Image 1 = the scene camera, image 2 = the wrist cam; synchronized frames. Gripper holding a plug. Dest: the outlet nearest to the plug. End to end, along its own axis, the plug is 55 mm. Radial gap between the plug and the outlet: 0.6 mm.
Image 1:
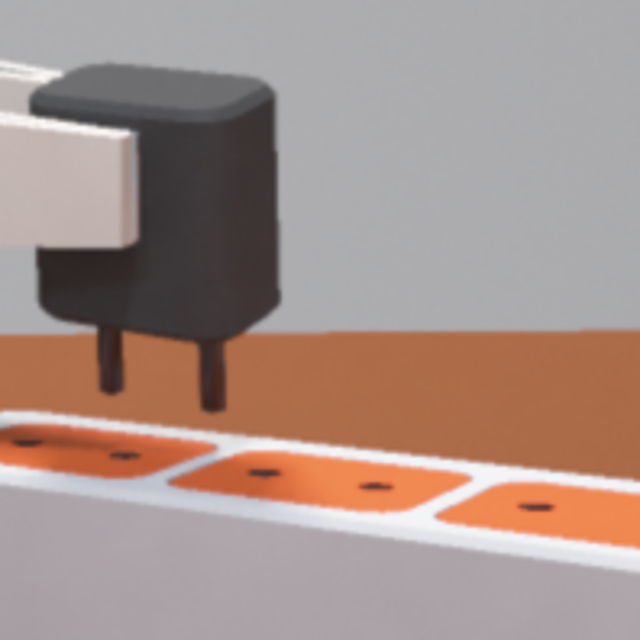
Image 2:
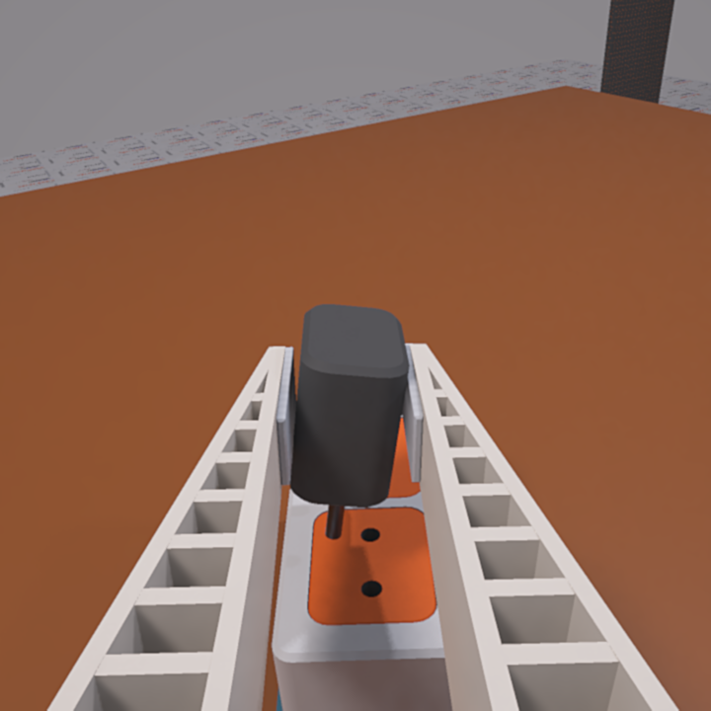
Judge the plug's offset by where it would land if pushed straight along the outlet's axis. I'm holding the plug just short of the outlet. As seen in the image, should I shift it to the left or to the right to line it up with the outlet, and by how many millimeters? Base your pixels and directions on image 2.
To the right, 9.3 mm
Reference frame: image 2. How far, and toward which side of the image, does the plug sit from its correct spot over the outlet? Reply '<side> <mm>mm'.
left 9.3mm
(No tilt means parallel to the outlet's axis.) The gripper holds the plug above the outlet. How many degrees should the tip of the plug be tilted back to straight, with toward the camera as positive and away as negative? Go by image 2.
-4°
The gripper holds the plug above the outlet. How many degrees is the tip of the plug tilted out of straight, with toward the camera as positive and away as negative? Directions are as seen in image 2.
+4°
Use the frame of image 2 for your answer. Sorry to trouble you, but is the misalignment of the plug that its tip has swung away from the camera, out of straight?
No
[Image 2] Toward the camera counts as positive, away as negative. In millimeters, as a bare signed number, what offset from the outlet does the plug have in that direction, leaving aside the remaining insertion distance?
-11.5
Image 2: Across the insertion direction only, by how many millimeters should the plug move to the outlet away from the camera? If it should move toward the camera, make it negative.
-11.5 mm
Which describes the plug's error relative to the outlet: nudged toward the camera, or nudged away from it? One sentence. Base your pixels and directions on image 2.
It's nudged away from the camera.
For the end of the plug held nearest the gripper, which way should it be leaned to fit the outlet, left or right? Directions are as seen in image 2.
left
